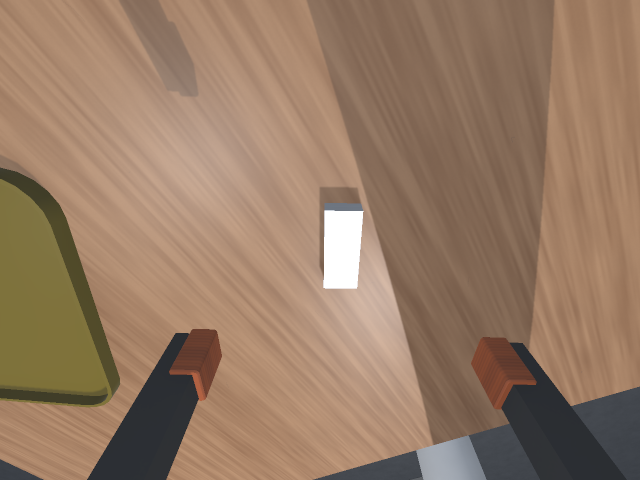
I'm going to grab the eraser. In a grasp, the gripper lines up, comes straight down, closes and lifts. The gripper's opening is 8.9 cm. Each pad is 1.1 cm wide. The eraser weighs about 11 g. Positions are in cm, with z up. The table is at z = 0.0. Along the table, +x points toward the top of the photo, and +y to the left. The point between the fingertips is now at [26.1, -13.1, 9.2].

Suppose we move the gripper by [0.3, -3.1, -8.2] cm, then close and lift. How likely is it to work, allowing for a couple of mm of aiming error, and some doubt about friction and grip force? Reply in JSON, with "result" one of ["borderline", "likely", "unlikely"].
{"result": "borderline"}
